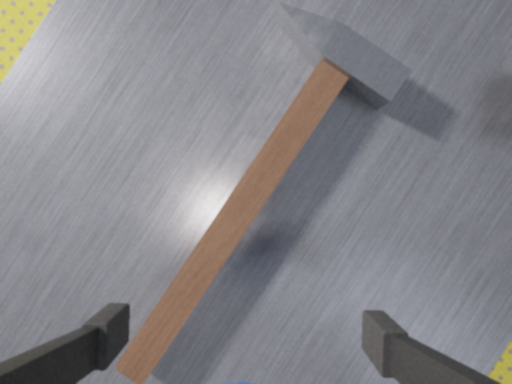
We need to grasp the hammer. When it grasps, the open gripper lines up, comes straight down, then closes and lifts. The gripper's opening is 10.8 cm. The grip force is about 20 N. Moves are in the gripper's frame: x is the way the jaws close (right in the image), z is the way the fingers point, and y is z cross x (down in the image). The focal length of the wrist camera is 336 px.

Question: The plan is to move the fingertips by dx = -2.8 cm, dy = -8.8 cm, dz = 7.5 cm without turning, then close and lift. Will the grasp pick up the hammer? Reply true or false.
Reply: false

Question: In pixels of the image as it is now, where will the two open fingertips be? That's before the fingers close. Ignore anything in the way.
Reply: (132, 149) and (290, 154)

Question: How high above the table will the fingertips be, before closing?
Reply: 0.6 cm
